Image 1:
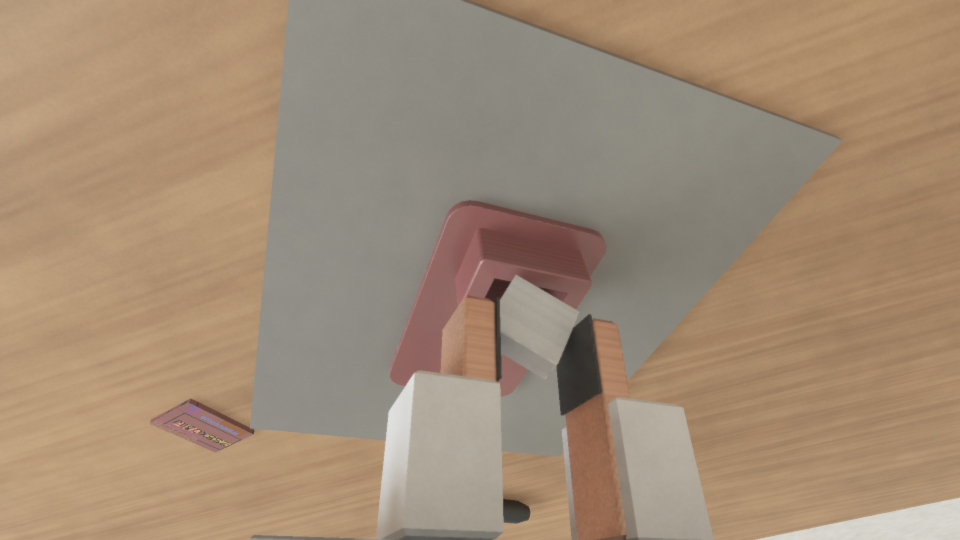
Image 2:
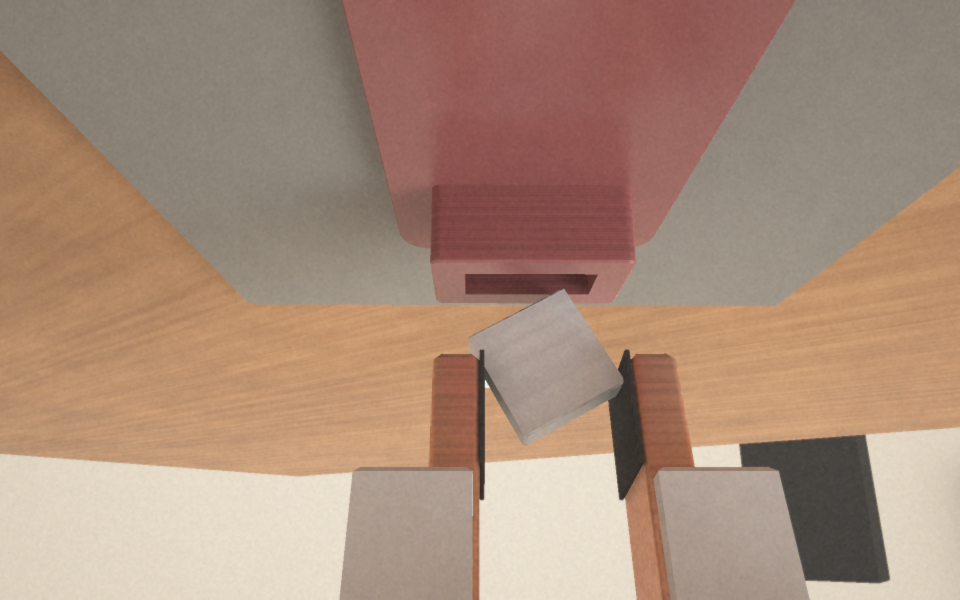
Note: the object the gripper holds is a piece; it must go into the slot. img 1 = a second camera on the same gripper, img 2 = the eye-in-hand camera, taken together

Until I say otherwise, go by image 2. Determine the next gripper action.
Swing the piece's rear end 29° left and 5° away from the camera, pivoting on its leading end. Shift the piece 2.6 mm right and 5.0 mm toward the camera. Then guide it straight in.
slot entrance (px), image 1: [524, 298]
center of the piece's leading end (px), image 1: [542, 300]
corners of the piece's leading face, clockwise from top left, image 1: [516, 273], [579, 310], [567, 327], [506, 291]
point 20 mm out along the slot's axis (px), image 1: [536, 353]
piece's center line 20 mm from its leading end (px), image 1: [517, 349]
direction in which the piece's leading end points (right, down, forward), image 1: [0.41, -0.57, 0.71]
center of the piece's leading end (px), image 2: [515, 319]
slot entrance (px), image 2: [529, 284]
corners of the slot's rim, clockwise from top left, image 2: [464, 273], [598, 274], [588, 294], [465, 294]
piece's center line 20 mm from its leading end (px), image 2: [571, 411]
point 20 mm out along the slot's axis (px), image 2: [531, 393]
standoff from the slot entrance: 5.1 mm
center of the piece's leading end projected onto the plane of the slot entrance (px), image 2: [514, 293]
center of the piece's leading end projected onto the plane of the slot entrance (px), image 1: [539, 287]

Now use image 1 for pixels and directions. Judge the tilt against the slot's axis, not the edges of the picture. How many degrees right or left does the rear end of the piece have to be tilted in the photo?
27° right.

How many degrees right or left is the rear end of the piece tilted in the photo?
27° left.
